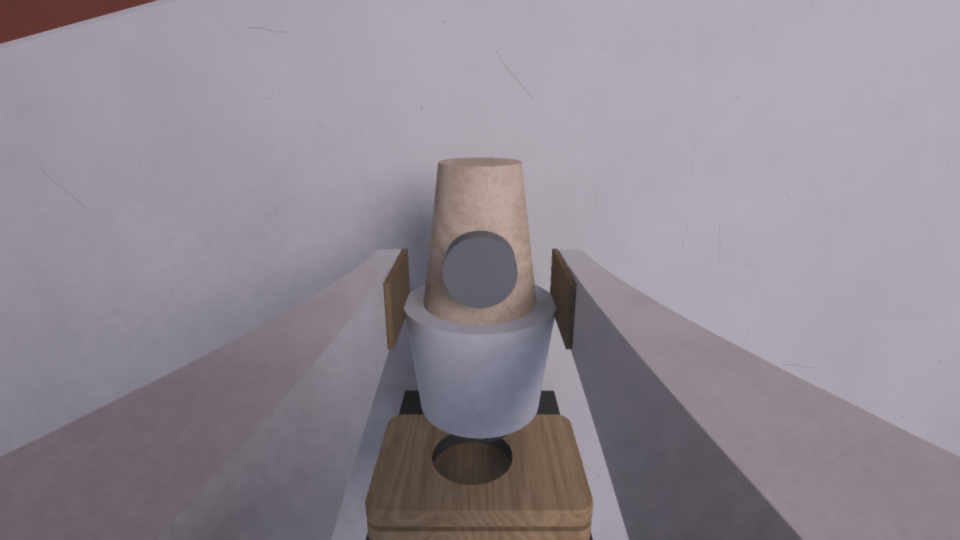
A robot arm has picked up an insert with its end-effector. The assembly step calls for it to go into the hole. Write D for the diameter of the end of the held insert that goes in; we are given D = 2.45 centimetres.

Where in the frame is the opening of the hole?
(472,455)
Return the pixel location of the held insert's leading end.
(480,419)
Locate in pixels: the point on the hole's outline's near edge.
(472,485)
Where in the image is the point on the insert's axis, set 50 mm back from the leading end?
(480,272)
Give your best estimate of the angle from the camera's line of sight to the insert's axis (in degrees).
54°
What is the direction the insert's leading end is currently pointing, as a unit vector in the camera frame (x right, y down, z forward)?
[0.00, 0.95, 0.32]
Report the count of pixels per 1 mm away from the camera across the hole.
2.2
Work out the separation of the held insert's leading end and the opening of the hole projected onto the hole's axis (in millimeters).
8.3 mm
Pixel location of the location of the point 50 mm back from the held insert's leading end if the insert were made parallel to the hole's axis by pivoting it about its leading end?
(480,272)
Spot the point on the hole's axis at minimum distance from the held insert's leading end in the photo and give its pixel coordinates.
(472,432)
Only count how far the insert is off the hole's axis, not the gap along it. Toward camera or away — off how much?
6.9 mm away from the camera.
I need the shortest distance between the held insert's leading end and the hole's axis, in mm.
7.3 mm
